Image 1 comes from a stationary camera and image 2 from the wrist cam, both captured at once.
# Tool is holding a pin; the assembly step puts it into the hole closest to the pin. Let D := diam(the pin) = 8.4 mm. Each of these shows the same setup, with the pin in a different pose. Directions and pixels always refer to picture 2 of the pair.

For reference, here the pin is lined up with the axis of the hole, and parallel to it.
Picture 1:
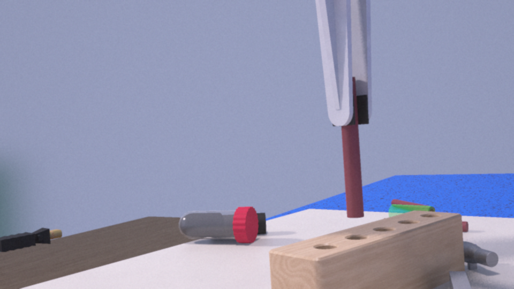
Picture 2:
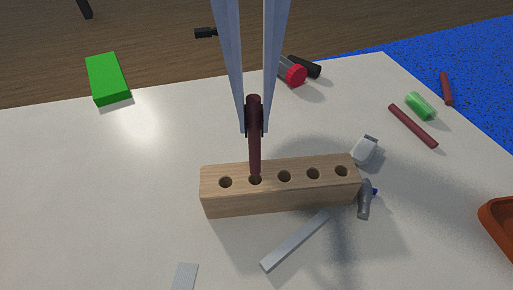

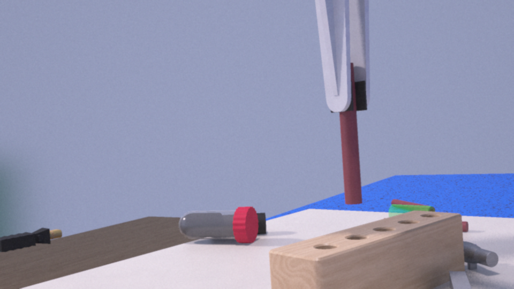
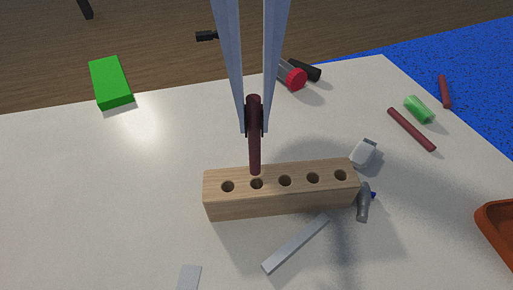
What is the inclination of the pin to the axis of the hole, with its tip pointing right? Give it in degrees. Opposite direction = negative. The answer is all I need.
0
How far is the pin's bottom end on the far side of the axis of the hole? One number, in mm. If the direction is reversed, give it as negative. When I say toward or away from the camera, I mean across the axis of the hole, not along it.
-0.3
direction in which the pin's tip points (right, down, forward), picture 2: [0.01, 0.66, 0.75]
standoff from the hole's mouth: 17.1 mm

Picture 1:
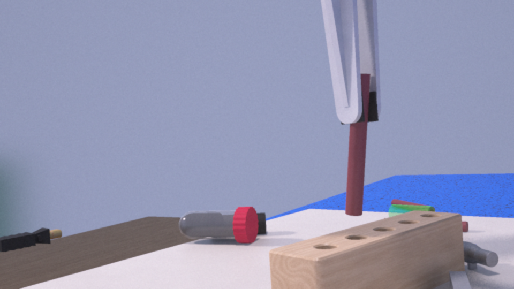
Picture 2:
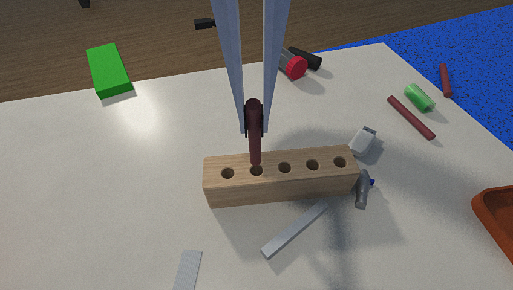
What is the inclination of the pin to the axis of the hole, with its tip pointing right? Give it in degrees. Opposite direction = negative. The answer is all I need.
0
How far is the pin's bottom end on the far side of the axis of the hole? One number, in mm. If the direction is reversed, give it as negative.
0.5
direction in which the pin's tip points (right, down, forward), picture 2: [0.02, 0.50, 0.86]
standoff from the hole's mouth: 11.8 mm

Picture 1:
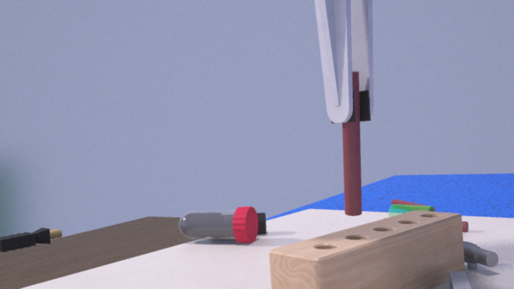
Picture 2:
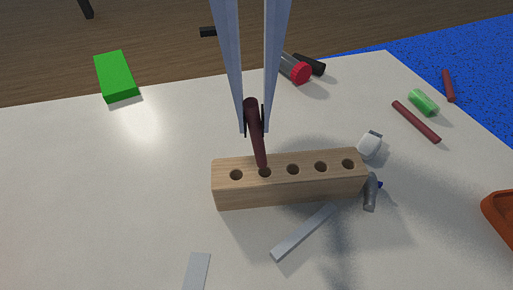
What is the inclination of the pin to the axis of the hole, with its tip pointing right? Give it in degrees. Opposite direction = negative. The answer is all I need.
5
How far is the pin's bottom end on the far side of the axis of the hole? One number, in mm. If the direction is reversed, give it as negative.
-1.3
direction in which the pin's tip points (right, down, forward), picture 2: [0.11, 0.54, 0.83]
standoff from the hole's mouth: 12.5 mm
